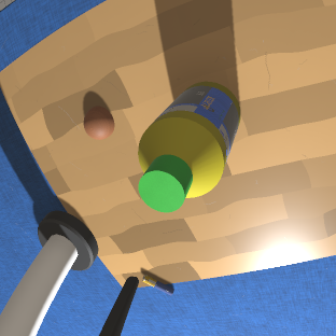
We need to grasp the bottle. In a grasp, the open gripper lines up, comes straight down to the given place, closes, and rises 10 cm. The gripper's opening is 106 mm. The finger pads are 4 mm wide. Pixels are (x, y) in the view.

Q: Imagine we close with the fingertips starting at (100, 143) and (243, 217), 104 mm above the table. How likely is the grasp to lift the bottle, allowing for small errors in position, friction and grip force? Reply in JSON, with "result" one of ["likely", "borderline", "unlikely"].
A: {"result": "borderline"}
